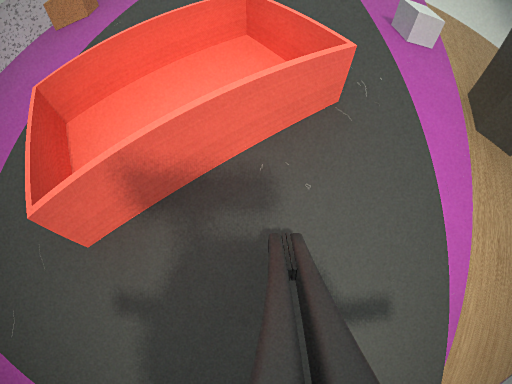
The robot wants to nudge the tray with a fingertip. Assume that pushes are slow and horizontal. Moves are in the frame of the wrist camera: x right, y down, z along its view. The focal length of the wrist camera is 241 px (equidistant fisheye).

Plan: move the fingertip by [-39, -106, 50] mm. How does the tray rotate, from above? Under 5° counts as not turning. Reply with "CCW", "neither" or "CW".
CCW
